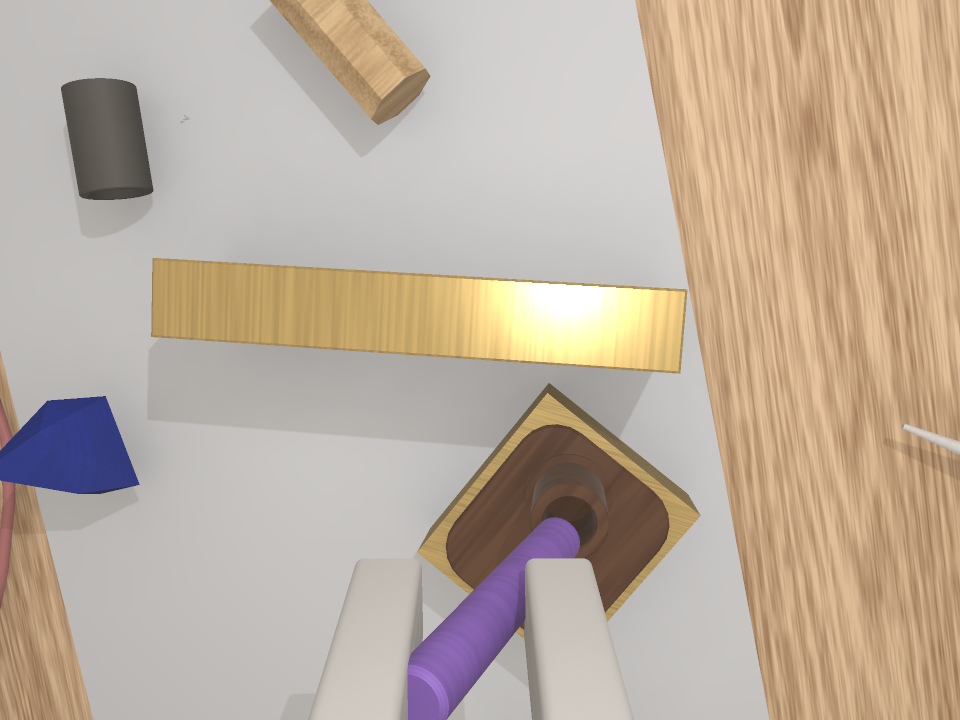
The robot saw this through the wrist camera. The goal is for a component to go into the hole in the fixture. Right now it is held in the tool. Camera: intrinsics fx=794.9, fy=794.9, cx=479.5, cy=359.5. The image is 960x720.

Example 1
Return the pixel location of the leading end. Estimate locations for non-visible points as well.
[558, 538]
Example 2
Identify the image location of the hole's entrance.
[569, 523]
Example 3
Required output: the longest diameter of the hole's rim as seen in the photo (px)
53 px
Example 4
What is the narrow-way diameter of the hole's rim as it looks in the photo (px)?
50 px
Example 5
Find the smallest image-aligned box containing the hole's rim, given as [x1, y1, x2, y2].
[543, 497, 595, 548]
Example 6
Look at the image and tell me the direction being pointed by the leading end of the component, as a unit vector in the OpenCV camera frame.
[0.40, -0.15, 0.90]
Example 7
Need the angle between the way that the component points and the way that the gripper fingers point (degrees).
24 degrees
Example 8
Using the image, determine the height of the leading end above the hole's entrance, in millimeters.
2.8 mm
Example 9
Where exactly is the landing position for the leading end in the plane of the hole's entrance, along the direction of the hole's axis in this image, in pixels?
[558, 534]
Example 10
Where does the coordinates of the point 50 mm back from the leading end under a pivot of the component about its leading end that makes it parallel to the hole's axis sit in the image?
[556, 635]
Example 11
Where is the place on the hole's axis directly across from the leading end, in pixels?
[569, 527]
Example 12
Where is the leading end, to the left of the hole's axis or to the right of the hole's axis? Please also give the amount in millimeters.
Left, 2.4 mm
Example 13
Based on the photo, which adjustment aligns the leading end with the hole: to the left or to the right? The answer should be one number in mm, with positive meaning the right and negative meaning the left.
2.4
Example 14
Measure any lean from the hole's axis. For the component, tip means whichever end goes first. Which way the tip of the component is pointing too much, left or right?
It points too much to the right.
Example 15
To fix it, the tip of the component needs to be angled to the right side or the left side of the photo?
It needs to be angled to the left side.
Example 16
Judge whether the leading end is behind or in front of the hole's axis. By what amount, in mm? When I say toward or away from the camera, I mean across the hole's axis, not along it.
Behind, 2.7 mm
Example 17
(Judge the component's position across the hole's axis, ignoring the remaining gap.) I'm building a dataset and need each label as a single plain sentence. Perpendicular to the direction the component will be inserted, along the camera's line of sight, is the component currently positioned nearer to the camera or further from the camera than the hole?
It is positioned further from the camera.
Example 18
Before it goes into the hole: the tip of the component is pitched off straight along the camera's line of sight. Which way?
Toward the lens
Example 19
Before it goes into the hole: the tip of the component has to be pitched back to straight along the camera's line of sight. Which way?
Away from the lens
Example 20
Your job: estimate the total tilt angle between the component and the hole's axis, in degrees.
18 degrees
